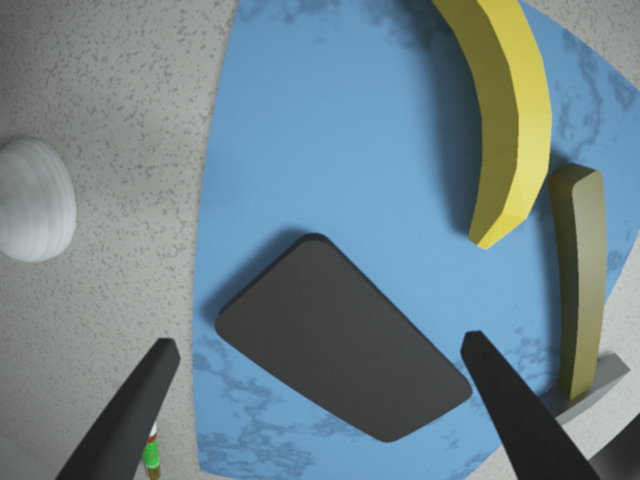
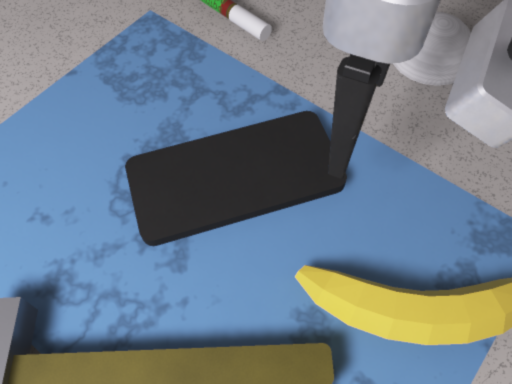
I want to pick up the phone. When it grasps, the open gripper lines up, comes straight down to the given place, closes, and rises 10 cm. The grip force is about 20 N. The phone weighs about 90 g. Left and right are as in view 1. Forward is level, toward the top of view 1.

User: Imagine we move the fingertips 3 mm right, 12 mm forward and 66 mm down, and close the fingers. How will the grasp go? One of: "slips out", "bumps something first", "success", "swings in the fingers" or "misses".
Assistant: misses

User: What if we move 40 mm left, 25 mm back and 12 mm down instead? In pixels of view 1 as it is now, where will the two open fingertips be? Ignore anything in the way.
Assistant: (111, 367) and (310, 383)

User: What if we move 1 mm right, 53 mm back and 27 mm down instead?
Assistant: (233, 399) and (408, 395)

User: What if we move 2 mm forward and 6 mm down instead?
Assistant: (181, 330) and (455, 324)

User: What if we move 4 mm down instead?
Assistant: (183, 338) and (456, 332)
